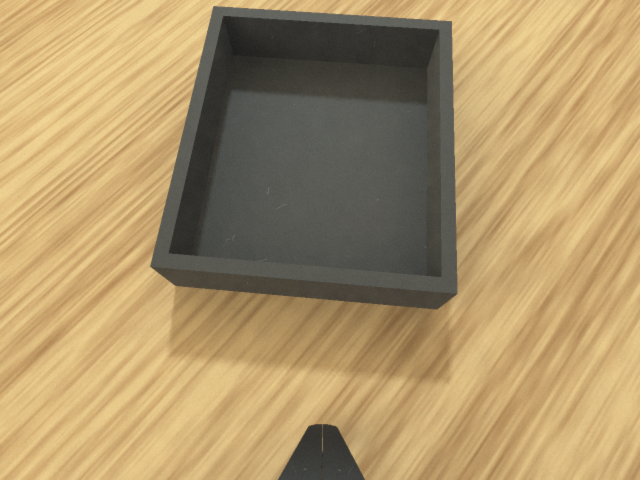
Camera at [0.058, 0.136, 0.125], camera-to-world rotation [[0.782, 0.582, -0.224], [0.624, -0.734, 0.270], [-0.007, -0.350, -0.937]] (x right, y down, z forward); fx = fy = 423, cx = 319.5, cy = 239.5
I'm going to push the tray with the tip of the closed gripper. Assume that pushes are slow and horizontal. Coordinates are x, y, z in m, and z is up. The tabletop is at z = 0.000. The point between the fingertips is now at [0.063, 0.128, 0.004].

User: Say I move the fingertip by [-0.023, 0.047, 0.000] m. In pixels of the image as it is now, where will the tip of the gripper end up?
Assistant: [360, 251]

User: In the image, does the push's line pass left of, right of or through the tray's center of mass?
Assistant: Right of it

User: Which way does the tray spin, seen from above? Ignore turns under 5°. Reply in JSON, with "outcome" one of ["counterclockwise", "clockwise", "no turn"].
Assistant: {"outcome": "counterclockwise"}

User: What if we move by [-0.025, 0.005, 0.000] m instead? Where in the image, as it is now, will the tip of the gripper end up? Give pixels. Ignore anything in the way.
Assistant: [262, 356]
